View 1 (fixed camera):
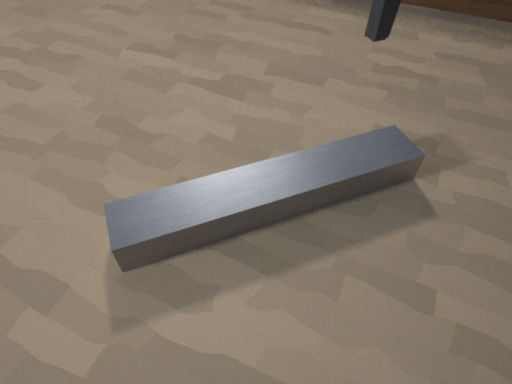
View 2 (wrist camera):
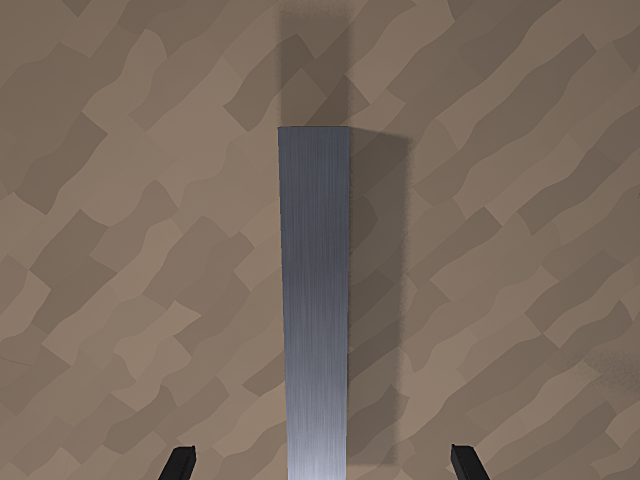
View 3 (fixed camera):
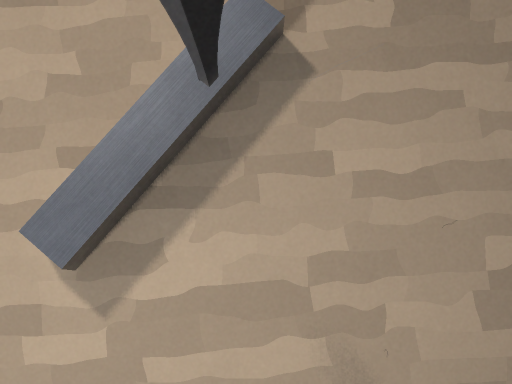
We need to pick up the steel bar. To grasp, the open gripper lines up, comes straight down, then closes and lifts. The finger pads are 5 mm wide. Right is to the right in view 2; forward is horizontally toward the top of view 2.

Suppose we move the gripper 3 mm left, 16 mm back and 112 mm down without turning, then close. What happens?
It's held firmly, and lifts cleanly.

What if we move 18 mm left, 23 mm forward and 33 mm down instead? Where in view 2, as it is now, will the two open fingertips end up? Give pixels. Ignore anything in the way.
(164, 322) and (375, 321)

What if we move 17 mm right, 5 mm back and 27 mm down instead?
(268, 407) and (478, 406)

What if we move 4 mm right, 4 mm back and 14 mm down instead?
(224, 430) and (451, 429)

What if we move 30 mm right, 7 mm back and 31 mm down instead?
(308, 404) and (511, 403)
